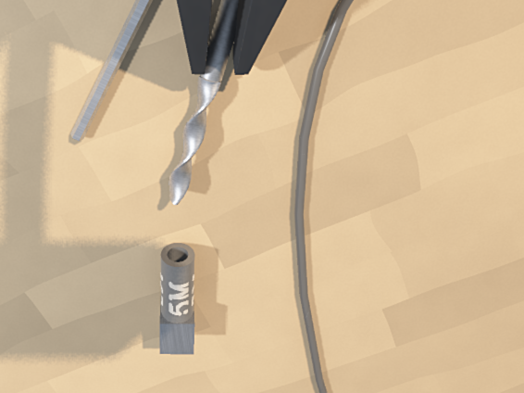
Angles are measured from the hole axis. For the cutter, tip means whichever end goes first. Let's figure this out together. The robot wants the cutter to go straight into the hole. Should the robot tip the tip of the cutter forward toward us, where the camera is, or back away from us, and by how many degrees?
Back away from us, 1.9 degrees.

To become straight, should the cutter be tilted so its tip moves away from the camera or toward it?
It should be tilted so its tip moves away from the camera.

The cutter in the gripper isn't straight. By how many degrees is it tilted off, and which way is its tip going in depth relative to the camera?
1.9°, tip toward the camera

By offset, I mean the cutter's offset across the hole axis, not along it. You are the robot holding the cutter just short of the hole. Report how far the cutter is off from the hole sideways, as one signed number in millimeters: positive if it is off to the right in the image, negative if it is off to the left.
-2 mm

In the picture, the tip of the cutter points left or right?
left

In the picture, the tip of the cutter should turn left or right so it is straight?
right

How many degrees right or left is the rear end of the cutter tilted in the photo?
14.3° right.
